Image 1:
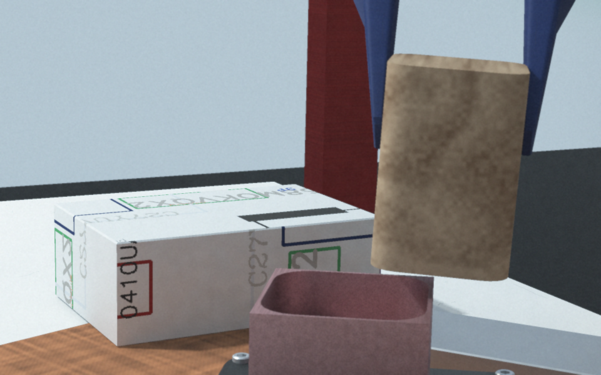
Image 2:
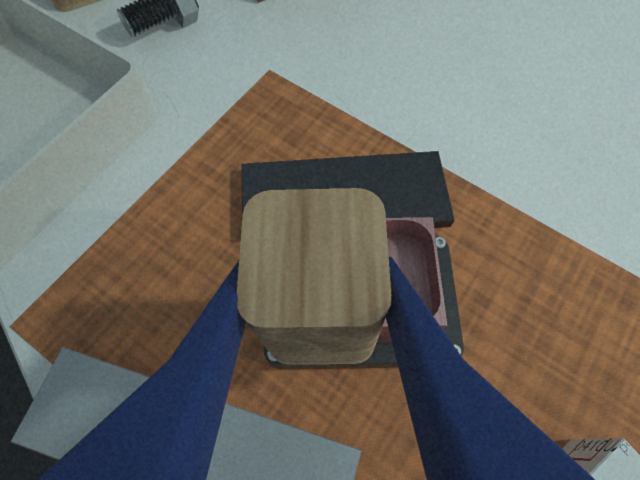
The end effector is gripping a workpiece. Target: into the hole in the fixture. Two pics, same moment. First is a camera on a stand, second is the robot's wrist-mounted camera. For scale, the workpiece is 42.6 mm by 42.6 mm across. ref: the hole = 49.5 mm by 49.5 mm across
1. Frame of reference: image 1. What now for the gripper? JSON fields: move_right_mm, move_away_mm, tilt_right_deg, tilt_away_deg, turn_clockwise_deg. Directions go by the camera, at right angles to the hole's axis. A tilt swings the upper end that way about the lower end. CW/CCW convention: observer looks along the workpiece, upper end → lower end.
{"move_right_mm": -28.7, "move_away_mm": -19.9, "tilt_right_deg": -3, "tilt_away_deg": 0, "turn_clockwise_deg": -1}
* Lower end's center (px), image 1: (440, 259)
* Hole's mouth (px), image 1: (347, 293)
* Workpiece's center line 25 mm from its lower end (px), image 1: (447, 183)
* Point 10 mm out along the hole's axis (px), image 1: (348, 262)
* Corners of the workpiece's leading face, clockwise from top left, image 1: (379, 237), (505, 250), (508, 283), (368, 269)
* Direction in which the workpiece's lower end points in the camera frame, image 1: [-0.07, 0.98, 0.20]
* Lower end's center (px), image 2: (321, 311)
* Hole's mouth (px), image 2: (382, 269)
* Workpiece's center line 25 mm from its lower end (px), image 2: (319, 293)
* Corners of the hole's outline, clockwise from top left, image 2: (326, 221), (430, 219), (443, 322), (328, 324)
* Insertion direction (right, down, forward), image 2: [-0.01, 0.41, 0.91]
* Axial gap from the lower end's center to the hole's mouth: 7 mm
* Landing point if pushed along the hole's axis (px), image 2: (321, 316)
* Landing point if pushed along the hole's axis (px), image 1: (439, 281)
